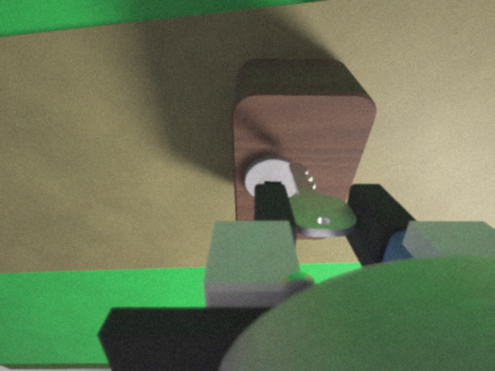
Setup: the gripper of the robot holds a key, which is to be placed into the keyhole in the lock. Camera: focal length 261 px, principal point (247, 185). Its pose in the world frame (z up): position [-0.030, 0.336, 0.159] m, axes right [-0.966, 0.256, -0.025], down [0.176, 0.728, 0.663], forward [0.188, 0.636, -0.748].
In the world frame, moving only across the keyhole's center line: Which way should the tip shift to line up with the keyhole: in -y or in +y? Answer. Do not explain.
+y
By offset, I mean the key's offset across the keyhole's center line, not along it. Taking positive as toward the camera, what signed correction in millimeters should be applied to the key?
-11.9 mm
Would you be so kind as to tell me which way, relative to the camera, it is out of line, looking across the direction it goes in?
Toward the camera
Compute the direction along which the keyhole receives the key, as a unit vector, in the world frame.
[0.00, 0.00, -1.00]
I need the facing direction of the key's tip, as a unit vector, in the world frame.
[0.09, 0.24, -0.97]
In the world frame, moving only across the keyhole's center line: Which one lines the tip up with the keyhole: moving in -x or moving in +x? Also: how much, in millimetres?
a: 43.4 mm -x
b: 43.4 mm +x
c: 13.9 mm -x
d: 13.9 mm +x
d
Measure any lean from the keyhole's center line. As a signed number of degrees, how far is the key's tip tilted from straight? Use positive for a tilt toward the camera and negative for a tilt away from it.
-14°
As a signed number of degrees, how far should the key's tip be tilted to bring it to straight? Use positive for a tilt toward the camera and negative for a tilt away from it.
+14°
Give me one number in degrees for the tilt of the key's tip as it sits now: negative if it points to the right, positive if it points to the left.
+4°
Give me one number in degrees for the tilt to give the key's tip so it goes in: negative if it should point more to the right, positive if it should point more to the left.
-4°
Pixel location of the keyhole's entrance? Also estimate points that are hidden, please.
(272, 182)
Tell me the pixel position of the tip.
(296, 164)
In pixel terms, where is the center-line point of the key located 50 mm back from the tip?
(322, 222)
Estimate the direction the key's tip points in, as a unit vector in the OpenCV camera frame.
[0.00, -0.45, 0.89]
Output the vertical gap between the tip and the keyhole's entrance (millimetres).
2.2 mm
